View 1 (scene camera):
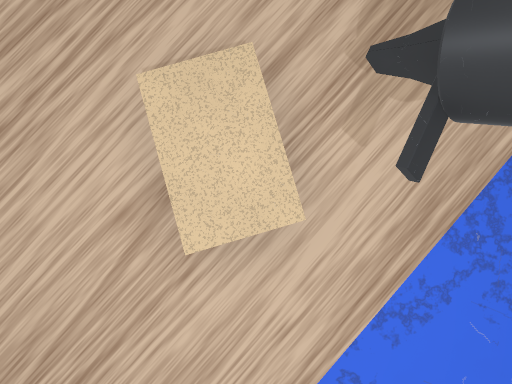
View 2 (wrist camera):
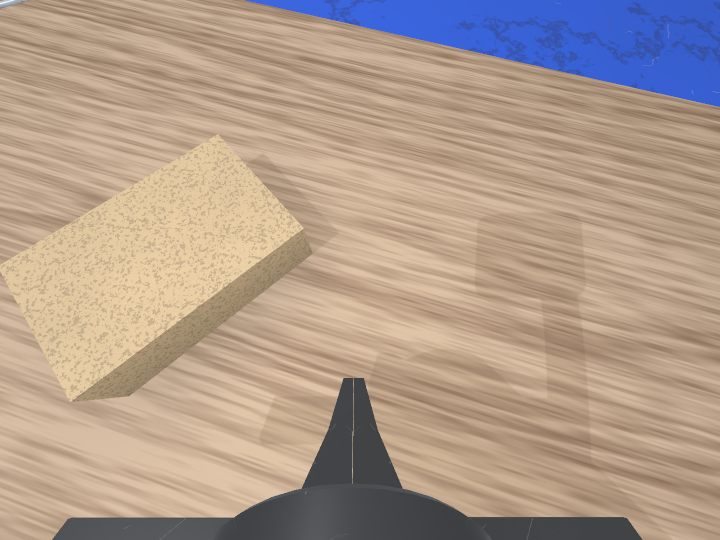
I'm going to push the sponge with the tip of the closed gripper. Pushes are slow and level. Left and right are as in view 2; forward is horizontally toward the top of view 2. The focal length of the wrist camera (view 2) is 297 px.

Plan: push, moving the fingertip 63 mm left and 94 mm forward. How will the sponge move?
It slides, and turns counterclockwise by about 35° (seen from above).

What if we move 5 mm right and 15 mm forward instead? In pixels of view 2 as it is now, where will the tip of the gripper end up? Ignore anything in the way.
(366, 350)

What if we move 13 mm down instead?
(353, 390)
